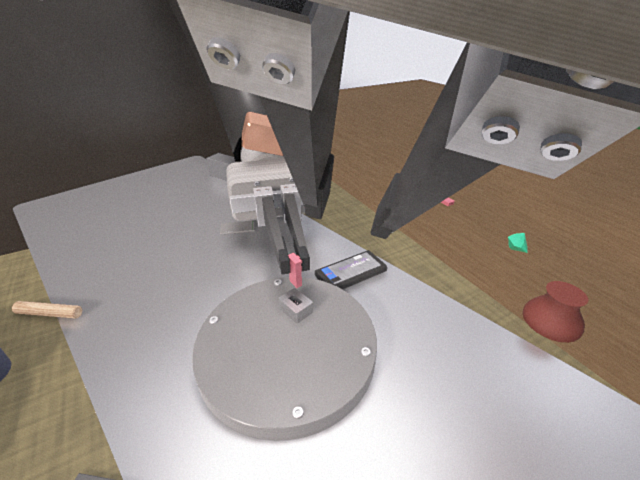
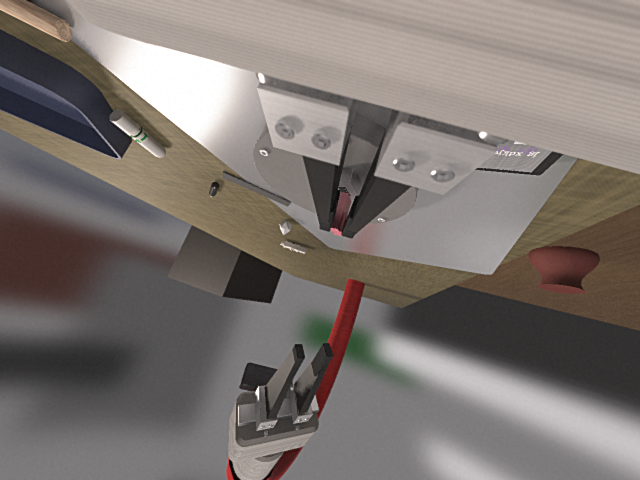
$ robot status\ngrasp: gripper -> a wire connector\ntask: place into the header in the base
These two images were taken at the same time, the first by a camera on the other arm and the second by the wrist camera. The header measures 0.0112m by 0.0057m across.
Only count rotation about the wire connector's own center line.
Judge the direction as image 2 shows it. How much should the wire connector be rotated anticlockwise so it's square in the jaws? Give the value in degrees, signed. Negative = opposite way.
-21
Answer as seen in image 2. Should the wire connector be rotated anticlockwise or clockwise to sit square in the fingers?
Clockwise
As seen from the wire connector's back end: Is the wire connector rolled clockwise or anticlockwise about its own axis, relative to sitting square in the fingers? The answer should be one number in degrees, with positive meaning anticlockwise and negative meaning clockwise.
21
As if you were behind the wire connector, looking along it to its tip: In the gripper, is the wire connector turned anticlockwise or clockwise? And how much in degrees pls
Anticlockwise, 21 degrees
